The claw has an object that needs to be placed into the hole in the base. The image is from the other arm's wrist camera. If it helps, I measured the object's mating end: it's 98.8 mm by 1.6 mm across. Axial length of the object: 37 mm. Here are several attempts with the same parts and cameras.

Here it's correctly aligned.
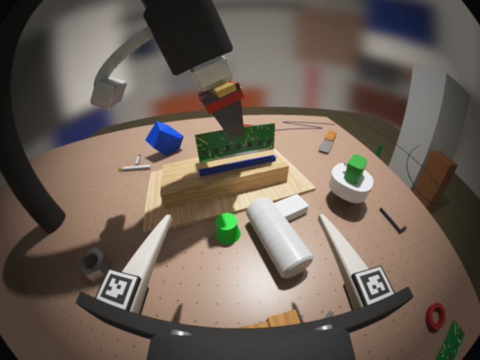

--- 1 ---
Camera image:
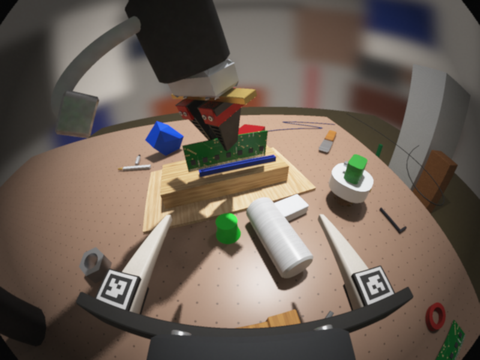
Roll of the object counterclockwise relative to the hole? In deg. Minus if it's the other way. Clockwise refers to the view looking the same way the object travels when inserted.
1

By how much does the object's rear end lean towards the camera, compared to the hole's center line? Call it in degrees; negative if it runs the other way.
8

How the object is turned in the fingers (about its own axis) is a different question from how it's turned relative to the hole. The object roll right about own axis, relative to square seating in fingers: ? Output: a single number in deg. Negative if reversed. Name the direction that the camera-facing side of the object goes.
-31

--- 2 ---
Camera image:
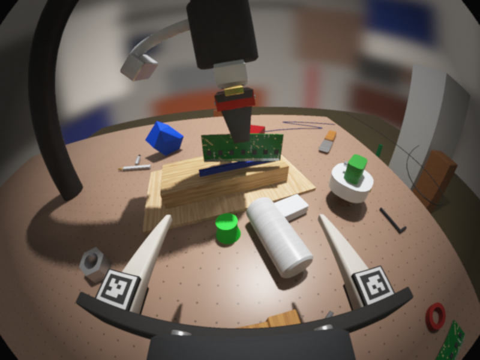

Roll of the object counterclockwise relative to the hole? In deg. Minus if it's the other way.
-16

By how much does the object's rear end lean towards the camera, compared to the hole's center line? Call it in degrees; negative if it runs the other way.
0

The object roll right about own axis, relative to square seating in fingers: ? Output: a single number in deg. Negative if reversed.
-1

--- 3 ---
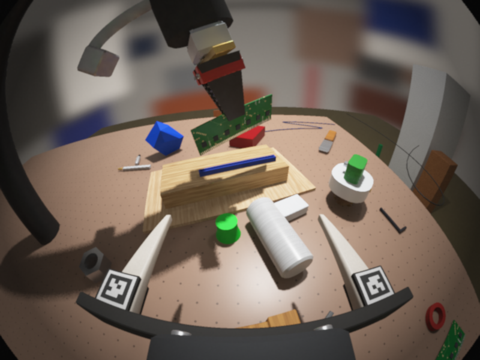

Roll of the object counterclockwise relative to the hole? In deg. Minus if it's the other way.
15

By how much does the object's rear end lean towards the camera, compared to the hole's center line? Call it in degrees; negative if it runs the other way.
21

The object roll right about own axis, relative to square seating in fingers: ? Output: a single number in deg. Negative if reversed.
12
